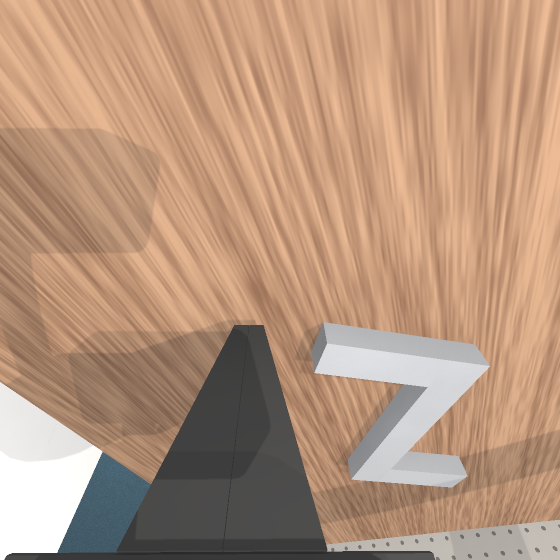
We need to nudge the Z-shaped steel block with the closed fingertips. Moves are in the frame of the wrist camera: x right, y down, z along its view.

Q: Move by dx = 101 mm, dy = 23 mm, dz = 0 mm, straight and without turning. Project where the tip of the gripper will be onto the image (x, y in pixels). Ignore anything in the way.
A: [479, 386]

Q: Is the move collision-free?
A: No
